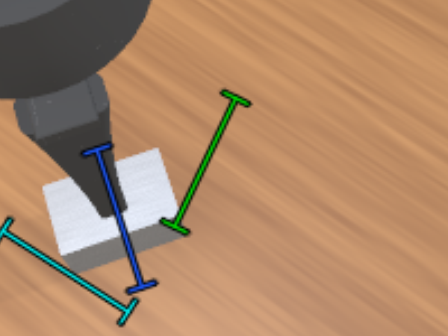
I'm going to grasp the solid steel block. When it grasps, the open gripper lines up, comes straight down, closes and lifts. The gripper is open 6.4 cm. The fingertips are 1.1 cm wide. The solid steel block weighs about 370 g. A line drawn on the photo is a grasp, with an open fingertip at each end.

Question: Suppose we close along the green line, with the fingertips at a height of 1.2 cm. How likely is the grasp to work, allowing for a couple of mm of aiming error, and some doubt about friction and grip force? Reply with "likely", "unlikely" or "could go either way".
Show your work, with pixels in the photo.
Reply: Open fingertips: (174, 226) and (235, 98)
Way in: a finger hits the solid steel block at (158, 208).
Answer: unlikely
